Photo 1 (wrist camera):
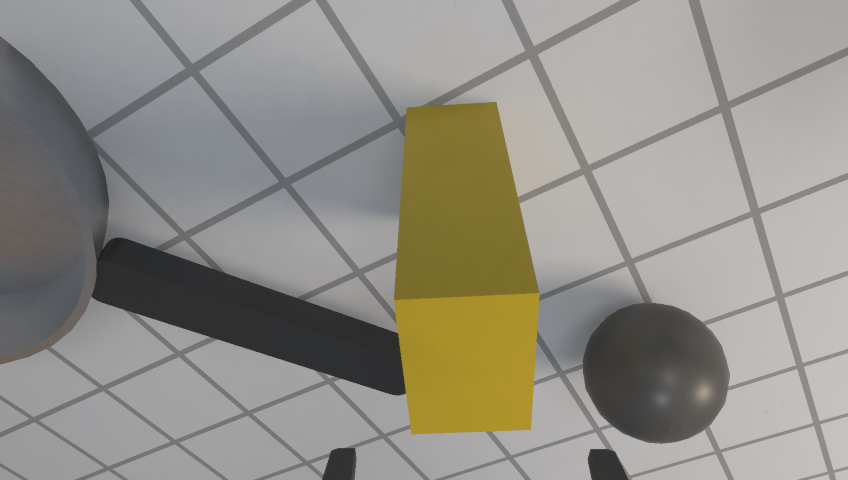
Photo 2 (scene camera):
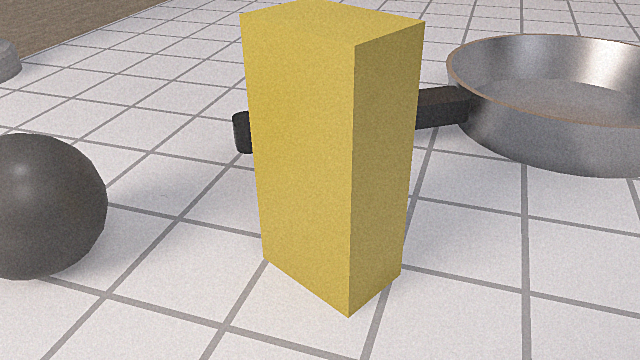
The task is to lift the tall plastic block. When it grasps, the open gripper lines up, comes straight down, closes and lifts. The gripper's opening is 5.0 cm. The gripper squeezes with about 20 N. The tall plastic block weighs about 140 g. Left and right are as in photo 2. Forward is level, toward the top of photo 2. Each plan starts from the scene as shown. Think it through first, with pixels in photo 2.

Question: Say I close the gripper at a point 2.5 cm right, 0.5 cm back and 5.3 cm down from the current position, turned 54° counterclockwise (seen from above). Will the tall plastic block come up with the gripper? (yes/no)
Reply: Open fingertips: (383, 90) and (419, 156)
Their height above the table: 6.8 cm
Way in: clear.
The fingers overlap it by 3.2 cm from their tips.
They meet a corner or a slope.
That's too steep for friction to hold.
Answer: no

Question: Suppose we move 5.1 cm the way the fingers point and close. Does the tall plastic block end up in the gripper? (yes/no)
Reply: Open fingertips: (265, 130) and (375, 87)
Their height above the table: 7.0 cm
Way in: clear.
The fingers overlap it by 3.0 cm from their tips.
Width at the pads: 3.1 cm
Once gripped, the pads press on it head-on.
Weight: about 140 g
Center of mass: (329, 160), 0.3 cm horizontally from the middle of where it's gripped
The pads can hold that.
Answer: yes

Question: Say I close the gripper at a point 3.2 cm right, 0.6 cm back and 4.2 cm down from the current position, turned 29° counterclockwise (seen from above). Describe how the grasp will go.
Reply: Open fingertips: (409, 118) and (434, 61)
Their height above the table: 7.9 cm
Way in: clear.
The fingers overlap it by 2.1 cm from their tips.
They meet a corner or a slope.
That's too steep for friction to hold.
Answer: It slips out as the fingers close.
